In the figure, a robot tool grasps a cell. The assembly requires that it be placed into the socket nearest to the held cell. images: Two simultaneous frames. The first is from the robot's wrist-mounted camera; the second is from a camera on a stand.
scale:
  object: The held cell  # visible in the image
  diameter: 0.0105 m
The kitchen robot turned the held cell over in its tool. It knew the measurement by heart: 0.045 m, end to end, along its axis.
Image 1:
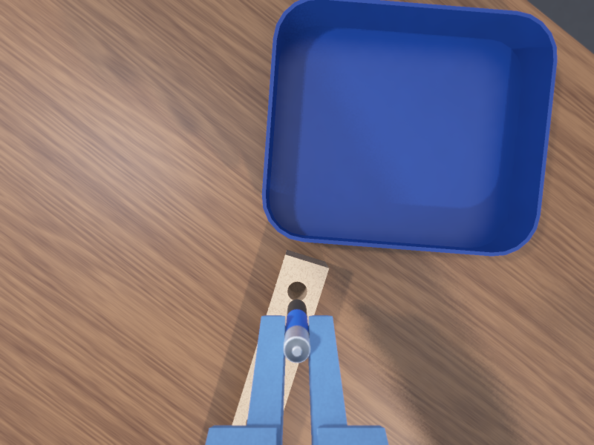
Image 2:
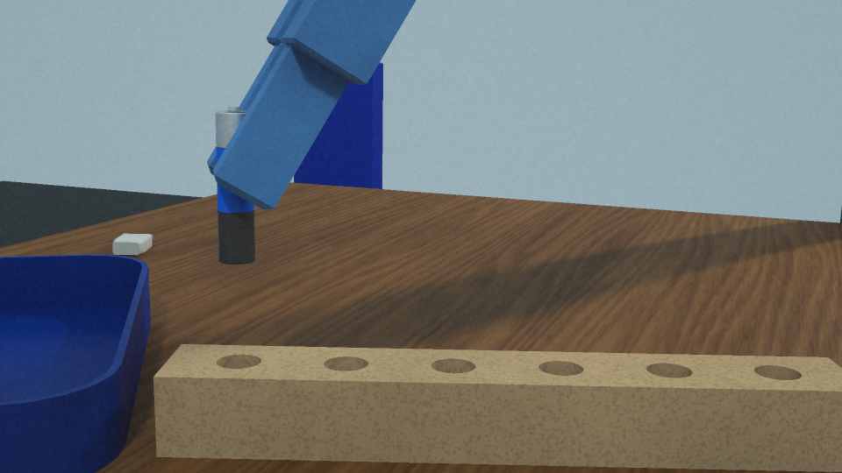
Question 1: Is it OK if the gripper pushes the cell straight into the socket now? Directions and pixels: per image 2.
Yes. It's lined up and straight, so guide it straight in.

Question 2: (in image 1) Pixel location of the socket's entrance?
(297, 291)

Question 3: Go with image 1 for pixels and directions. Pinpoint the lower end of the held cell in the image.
(297, 308)

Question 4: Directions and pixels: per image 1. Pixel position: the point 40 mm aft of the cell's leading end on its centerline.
(297, 345)

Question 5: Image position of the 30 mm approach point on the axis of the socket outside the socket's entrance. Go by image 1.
(297, 307)

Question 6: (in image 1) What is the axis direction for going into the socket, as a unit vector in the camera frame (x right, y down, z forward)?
[0.00, -0.04, 1.00]

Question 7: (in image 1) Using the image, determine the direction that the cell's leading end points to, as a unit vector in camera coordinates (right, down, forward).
[0.00, -0.04, 1.00]

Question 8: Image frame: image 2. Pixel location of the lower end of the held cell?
(237, 261)

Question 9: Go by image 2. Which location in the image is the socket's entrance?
(238, 361)

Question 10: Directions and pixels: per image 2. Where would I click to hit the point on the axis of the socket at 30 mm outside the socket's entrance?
(236, 264)

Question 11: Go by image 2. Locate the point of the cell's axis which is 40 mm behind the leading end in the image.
(234, 125)

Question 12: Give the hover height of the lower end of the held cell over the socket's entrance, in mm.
30.8 mm

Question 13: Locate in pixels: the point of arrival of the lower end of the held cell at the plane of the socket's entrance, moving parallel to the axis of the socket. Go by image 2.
(239, 361)

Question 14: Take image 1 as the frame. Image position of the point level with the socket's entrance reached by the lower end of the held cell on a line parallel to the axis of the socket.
(297, 291)

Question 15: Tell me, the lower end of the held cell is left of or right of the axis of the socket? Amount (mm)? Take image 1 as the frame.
Left, 0.2 mm
